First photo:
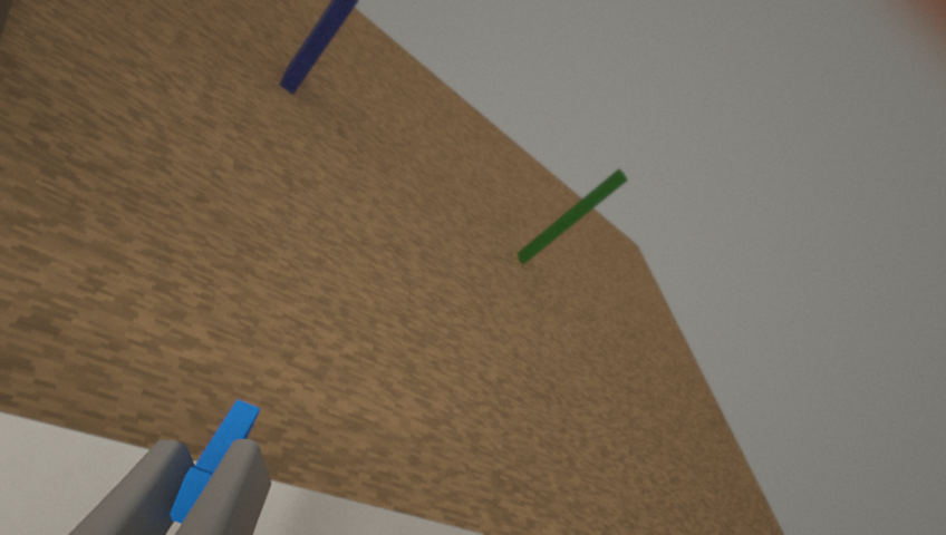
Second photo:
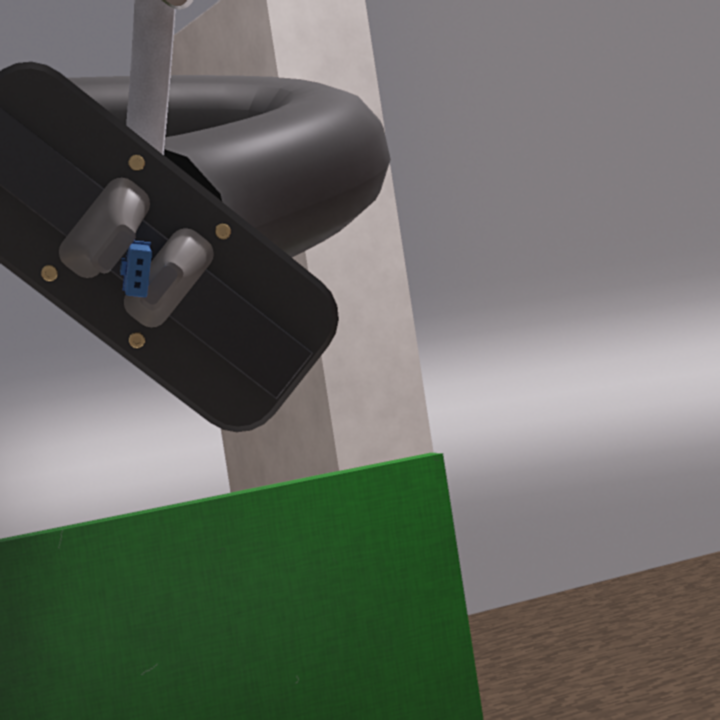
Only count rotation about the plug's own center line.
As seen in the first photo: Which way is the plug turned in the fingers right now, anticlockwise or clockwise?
Clockwise
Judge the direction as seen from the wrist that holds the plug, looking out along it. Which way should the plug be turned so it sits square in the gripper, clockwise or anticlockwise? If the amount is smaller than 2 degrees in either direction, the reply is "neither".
Anticlockwise
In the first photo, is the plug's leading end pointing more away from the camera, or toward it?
Away
